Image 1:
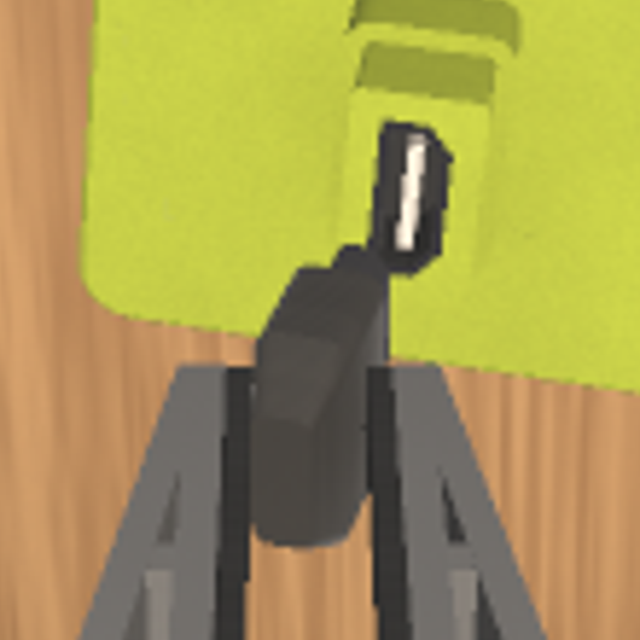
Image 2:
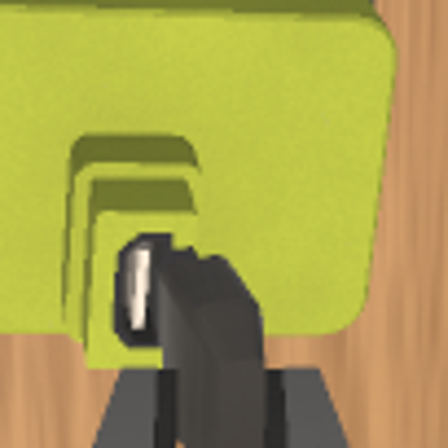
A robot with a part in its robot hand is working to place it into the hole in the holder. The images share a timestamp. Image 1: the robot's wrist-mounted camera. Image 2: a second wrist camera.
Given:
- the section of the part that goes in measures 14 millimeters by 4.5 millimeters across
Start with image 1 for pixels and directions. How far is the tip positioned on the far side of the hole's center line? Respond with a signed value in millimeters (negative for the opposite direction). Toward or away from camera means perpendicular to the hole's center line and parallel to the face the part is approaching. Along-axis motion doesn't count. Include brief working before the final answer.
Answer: Image 1: tip at [366, 310], hole at [409, 201]
Image 2: tip at [174, 300], hole at [141, 292]
Let g be the gap along the axis, d the offset away from image 1's camera, and s the offset to the right in image 1
s ≈ -2.0 mm
In image 1 it looks 10.5 mm out along the axis: 0.5 g + 0.87 d + 0.01 s = 10.5
In image 2 it looks 1.8 mm out along the axis: 0.49 g - 0.83 d - 0.27 s = 1.8
Solving: g = 11.7 mm, d = 5.4 mm
So: 5.4
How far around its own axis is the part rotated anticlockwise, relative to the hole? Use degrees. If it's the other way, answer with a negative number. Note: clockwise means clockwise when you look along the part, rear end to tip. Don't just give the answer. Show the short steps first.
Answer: Across its tip, its midline runs from [342, 306] to [390, 314]
Matched to the hole, that would run from [342, 305] to [390, 316]
So it's rolled about 5° anticlockwise
So: 5
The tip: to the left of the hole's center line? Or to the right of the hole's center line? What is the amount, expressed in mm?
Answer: left, 2.0 mm
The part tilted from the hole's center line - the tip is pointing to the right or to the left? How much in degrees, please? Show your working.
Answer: Tip at [366, 310]
20 mm back along its center line: [303, 438]
If it were straight, that would be at [341, 439]
The difference has a component of 37.1 px to the left
At about 11.96 px/mm, that's 37.1 / 11.96 = 3.1 mm
Its rear end leans asin(3.1 / 20) = 9° that way, so its tip points to the right
So: right, 9°
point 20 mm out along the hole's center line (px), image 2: [159, 376]
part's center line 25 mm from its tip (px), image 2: [238, 406]
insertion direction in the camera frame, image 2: [-0.13, -0.34, 0.93]
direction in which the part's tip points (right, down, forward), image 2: [-0.29, -0.31, 0.90]
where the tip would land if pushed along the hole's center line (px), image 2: [163, 255]
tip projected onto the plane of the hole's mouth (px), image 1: [379, 245]
